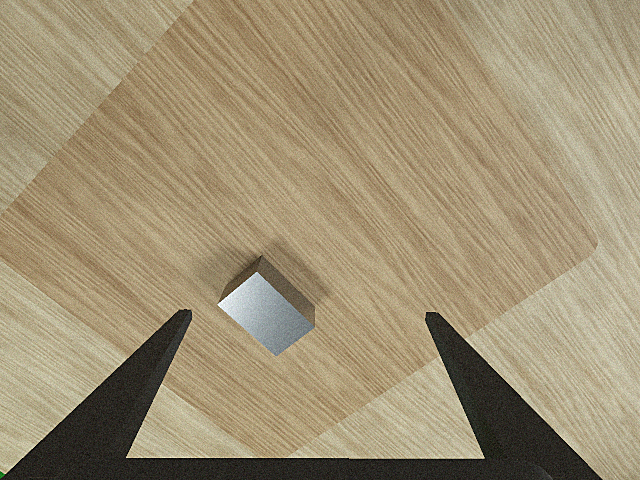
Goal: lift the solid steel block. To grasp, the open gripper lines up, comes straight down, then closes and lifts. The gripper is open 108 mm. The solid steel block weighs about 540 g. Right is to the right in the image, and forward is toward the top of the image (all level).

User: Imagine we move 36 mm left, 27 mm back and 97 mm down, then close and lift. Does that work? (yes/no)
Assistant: no

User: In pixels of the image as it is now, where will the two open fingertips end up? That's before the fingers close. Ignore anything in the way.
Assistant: (184, 272) and (335, 274)

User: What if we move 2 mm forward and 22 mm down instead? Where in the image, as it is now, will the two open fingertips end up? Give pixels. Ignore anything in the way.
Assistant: (204, 286) and (414, 289)

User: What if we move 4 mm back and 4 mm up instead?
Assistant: (190, 326) and (426, 329)

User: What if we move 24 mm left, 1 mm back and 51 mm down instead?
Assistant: (175, 267) and (361, 270)

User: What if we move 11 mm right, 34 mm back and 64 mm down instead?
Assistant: (244, 304) and (410, 306)
